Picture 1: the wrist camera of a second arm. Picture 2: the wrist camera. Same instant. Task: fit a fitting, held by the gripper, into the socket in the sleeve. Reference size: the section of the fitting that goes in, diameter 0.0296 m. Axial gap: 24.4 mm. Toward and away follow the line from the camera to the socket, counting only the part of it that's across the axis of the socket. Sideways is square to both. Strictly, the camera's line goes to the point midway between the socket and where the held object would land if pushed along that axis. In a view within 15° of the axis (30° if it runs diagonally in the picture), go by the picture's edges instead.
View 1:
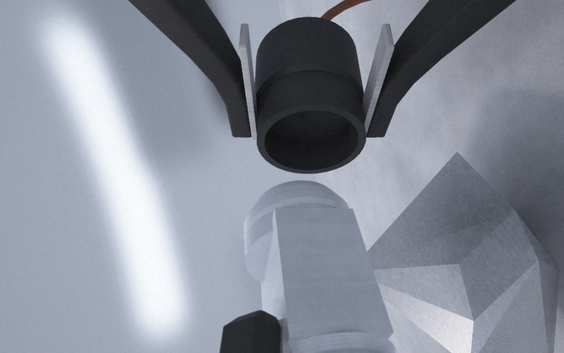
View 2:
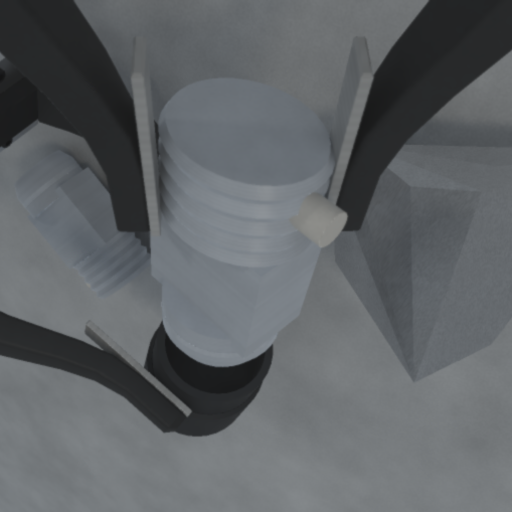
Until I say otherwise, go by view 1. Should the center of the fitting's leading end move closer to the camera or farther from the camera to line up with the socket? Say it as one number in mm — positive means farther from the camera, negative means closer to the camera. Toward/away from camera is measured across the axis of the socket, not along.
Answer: 0.4
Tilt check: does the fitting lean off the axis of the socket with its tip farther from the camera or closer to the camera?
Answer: Farther
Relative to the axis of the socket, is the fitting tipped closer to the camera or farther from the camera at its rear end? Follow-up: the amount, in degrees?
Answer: Closer, 12°
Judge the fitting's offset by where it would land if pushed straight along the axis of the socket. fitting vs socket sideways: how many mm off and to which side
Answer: 5.5 mm, left
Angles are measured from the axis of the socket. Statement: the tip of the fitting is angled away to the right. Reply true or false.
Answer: false
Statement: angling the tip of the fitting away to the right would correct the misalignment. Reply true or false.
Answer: true
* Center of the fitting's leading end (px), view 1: (295, 211)
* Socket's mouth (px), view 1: (311, 143)
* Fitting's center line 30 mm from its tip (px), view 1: (313, 311)
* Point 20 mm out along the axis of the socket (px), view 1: (314, 197)
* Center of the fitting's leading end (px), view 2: (219, 325)
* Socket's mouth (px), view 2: (215, 344)
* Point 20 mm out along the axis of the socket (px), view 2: (229, 318)
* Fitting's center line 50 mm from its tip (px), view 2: (240, 176)
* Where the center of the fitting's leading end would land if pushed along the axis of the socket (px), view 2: (204, 357)
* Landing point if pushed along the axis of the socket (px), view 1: (294, 143)
